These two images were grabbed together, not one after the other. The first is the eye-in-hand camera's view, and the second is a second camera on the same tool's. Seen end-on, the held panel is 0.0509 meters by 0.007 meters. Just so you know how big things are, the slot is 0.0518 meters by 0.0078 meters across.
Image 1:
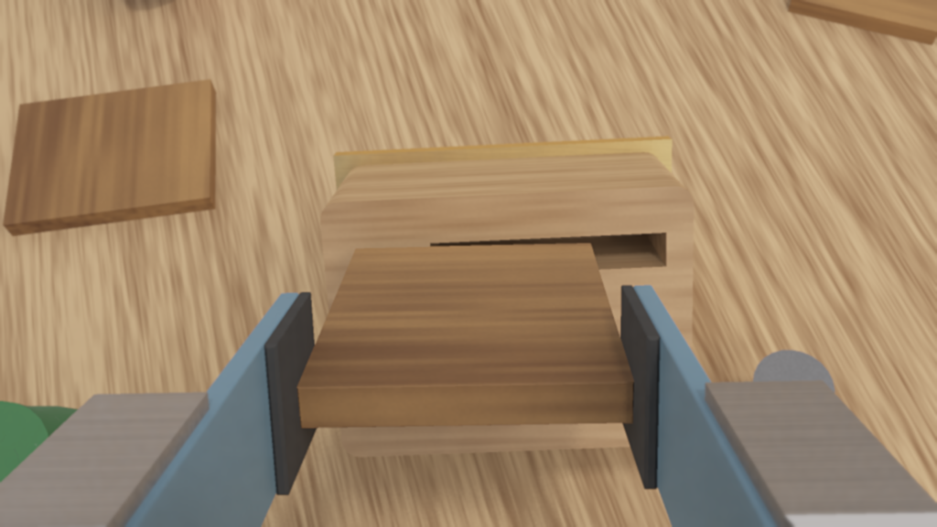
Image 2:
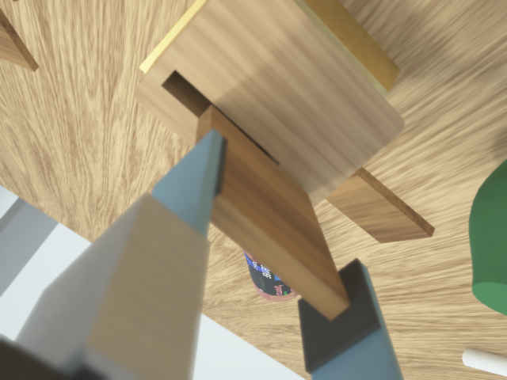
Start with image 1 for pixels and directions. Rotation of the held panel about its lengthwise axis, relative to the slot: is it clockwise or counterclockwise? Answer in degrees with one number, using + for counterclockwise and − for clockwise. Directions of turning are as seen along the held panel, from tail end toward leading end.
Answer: -1.3
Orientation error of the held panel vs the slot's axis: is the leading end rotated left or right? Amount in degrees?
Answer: 0.5 degrees right
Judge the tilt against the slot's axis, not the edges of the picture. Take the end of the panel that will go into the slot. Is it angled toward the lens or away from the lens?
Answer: Toward the lens
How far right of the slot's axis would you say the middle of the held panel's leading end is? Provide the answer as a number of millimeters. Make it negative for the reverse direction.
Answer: -16.5
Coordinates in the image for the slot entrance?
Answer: (548, 254)
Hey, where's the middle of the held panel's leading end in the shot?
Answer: (473, 260)
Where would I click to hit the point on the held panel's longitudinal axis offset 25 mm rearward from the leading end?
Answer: (470, 302)
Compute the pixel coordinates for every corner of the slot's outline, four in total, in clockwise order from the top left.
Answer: (429, 243), (666, 232), (666, 266), (432, 277)
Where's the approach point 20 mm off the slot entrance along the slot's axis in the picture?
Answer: (554, 282)
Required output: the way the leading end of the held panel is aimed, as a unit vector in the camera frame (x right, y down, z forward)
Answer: [0.02, -0.33, 0.94]
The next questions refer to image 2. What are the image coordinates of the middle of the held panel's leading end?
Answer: (255, 157)
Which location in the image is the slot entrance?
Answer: (223, 126)
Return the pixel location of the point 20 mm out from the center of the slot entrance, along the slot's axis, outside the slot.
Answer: (221, 146)
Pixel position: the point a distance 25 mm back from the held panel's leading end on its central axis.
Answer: (260, 186)
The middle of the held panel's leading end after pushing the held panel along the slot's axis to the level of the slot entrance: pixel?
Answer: (255, 155)
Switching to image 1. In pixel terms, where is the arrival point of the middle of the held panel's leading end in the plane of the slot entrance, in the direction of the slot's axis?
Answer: (473, 257)
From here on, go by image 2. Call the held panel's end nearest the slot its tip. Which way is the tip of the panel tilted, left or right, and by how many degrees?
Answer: Left, 2.1 degrees
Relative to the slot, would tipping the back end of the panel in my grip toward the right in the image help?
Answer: No
